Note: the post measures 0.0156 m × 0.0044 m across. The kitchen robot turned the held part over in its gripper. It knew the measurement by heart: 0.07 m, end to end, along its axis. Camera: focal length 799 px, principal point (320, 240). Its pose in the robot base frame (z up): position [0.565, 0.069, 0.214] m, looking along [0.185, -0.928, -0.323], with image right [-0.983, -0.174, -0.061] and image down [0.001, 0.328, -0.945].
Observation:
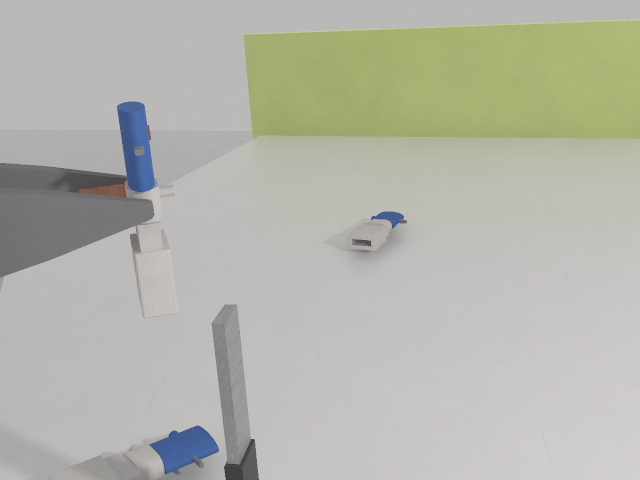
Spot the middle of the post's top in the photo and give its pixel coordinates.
(224, 313)

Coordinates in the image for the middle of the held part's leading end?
(158, 303)

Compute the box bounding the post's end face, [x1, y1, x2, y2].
[211, 304, 237, 323]

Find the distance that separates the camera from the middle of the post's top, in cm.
27.5 cm

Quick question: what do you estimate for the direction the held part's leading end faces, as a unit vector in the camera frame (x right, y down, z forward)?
[0.06, 0.94, 0.32]

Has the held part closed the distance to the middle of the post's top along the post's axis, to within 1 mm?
Yes

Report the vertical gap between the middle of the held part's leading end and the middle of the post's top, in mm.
0.4 mm

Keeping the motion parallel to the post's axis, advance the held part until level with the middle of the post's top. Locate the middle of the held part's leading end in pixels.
(158, 304)

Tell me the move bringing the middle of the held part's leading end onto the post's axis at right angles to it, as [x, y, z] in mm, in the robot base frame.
[-26.3, 6.4, 0.0]

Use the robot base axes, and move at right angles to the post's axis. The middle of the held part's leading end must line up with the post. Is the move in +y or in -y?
+y

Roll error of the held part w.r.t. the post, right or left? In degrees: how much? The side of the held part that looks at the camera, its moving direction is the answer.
Right, 26°

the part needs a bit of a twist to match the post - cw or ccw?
cw

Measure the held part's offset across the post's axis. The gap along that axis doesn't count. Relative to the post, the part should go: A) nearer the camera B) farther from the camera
A

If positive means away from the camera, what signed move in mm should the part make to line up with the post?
-15.6 mm

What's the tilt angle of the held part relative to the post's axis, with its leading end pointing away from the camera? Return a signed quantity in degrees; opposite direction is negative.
0

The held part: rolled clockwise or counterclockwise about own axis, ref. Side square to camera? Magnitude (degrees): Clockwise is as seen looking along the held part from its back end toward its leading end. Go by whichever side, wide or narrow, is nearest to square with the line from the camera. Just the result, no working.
Counterclockwise, 2°

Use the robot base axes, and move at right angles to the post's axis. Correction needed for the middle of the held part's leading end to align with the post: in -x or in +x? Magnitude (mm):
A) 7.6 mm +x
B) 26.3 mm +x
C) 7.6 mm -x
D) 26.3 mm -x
D

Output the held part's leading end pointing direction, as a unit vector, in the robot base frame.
[0.00, 0.00, -1.00]

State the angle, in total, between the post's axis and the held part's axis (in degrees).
0°

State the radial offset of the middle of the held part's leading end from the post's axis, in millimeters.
27.1 mm
